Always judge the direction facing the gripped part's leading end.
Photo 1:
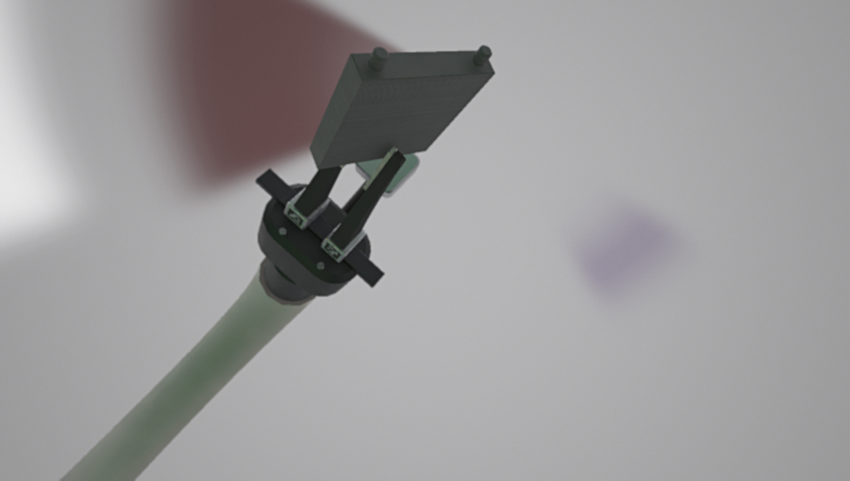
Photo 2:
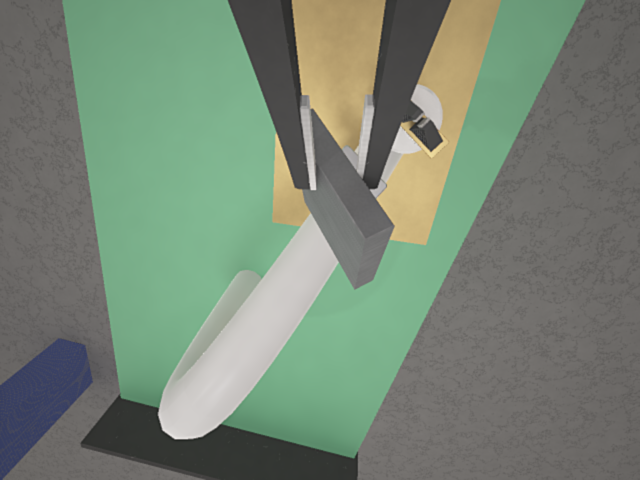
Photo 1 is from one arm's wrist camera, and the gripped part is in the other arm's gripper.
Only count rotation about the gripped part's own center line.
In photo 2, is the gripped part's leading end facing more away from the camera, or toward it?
Away

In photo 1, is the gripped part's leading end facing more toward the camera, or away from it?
Toward

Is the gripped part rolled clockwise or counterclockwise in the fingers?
Clockwise

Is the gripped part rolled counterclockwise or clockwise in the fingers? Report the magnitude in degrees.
Clockwise, 28.7°
